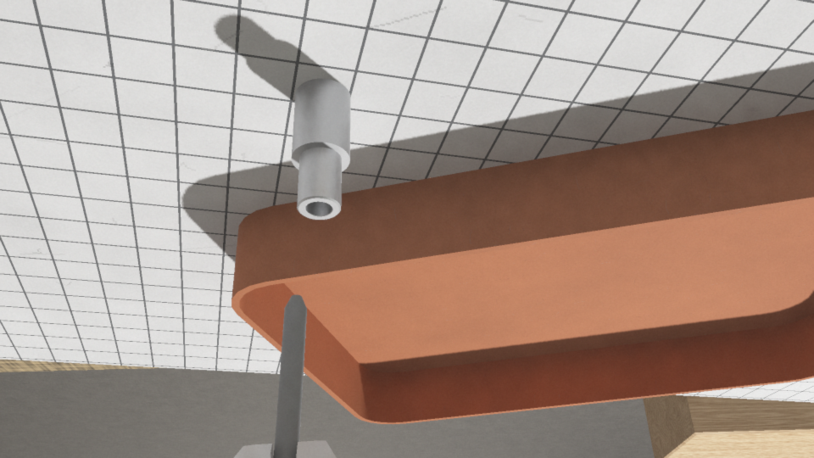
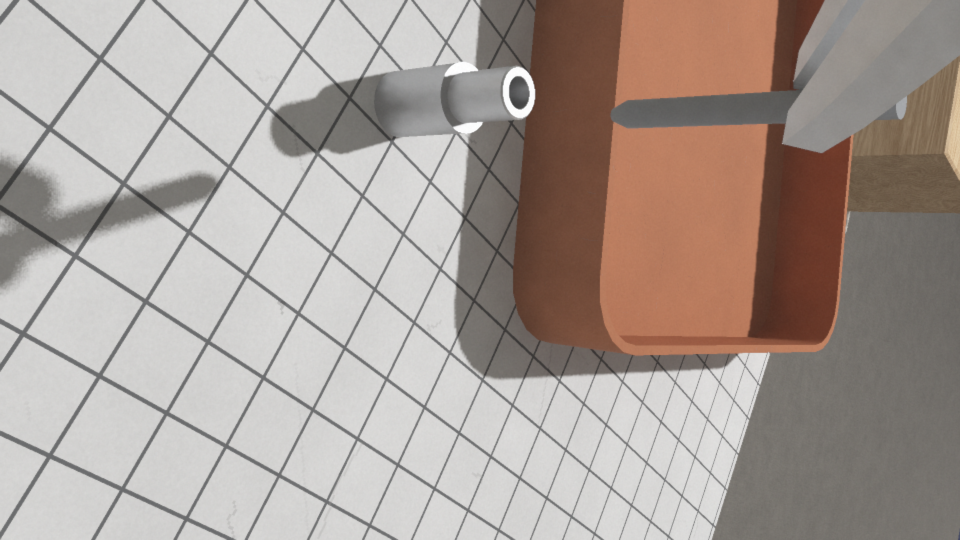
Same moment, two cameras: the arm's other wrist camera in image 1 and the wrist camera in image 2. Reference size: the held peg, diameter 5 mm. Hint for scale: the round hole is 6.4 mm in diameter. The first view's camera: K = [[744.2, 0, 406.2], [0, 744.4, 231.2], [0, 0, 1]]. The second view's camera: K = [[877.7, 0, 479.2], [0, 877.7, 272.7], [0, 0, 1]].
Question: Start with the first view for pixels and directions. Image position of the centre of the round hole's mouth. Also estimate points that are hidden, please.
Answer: [318, 209]
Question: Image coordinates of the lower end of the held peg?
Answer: [296, 296]
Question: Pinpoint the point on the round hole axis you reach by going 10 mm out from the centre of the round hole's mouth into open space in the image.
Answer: [317, 245]
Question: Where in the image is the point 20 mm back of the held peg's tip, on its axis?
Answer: [291, 382]
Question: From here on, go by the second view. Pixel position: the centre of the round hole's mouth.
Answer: [519, 92]
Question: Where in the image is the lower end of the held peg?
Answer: [614, 115]
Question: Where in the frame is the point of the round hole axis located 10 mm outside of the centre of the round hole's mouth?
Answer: [560, 88]
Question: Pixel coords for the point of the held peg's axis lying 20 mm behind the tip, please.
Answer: [716, 110]
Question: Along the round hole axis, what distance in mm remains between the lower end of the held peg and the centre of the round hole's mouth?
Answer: 21.4 mm
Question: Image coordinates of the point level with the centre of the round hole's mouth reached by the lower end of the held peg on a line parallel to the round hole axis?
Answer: [522, 121]
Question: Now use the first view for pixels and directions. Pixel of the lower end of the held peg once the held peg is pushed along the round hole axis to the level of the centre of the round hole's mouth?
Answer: [300, 216]
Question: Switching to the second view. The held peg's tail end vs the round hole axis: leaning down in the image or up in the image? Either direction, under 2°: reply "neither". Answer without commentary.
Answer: neither
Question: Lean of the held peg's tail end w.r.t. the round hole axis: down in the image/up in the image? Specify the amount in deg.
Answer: 1° down
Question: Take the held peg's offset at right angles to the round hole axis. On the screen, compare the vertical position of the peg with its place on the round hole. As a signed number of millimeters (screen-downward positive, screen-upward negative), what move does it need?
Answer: -5.5 mm
